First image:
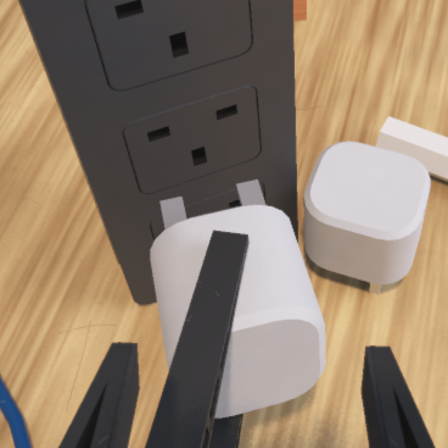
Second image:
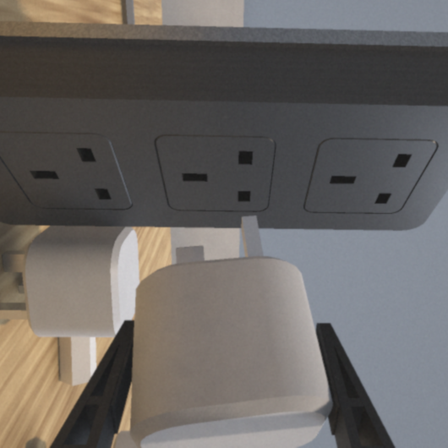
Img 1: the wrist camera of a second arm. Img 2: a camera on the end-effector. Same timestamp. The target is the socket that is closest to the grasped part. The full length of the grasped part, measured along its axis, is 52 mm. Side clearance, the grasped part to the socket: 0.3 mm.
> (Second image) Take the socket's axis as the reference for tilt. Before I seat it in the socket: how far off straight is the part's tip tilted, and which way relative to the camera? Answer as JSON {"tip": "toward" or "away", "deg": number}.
{"tip": "away", "deg": 8}
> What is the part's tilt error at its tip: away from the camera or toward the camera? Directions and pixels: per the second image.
The tip is off by 8° away from the camera.
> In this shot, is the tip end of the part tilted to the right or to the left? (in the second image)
It's tilted to the left.
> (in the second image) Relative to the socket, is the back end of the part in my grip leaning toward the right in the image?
Yes
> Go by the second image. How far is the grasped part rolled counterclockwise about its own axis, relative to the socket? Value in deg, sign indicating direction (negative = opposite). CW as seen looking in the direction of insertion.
-1
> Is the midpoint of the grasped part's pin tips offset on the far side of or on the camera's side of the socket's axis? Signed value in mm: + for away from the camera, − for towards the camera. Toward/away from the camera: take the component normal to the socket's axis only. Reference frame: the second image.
-4.0
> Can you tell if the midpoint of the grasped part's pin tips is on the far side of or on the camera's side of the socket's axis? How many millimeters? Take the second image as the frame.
Camera's side, 4.0 mm
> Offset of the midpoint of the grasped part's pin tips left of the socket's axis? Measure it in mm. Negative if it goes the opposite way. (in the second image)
-0.5
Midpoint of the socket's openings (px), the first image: (196, 142)
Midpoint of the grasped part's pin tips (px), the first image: (213, 215)
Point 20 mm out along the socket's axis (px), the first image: (217, 189)
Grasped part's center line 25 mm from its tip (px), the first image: (230, 283)
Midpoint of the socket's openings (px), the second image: (216, 177)
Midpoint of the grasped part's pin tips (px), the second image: (215, 247)
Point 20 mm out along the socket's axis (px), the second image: (214, 228)
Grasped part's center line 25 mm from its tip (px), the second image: (223, 325)
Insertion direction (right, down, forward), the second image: [0.00, -0.83, 0.56]
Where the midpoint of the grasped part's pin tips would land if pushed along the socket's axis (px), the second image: (218, 170)
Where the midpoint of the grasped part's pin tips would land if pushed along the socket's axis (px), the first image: (184, 144)
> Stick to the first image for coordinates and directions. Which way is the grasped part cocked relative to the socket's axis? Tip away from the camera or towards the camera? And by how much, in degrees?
Away, 8°
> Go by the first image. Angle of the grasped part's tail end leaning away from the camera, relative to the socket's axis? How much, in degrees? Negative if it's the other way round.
-8
